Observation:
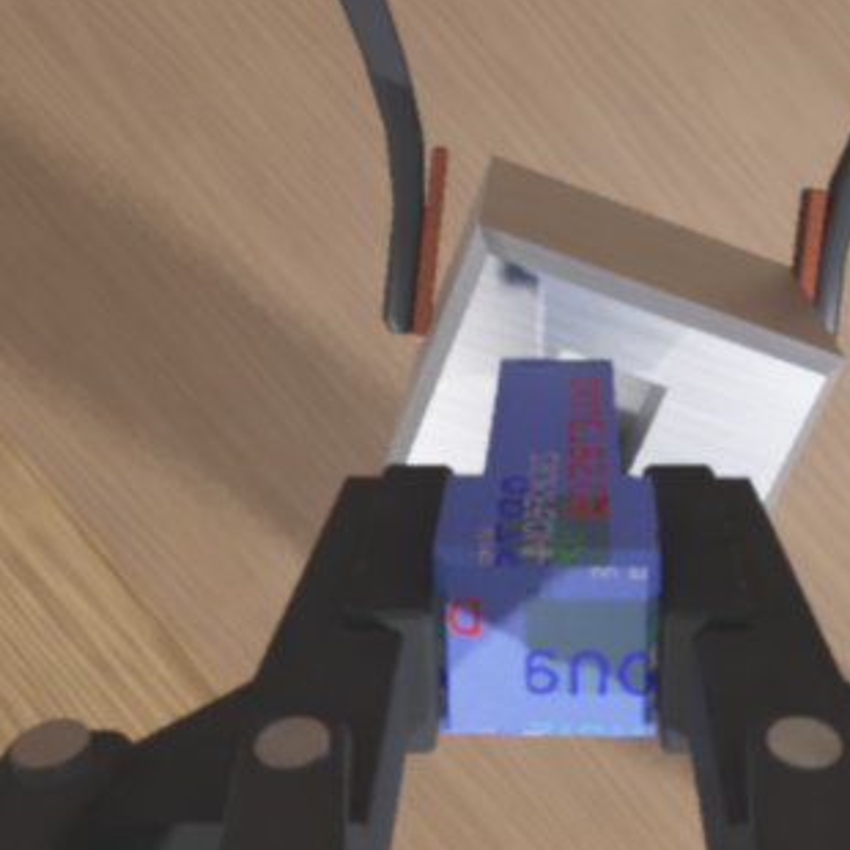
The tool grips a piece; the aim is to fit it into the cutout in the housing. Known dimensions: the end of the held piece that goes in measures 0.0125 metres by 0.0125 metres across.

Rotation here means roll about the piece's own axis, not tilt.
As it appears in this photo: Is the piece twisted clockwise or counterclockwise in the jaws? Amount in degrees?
0°
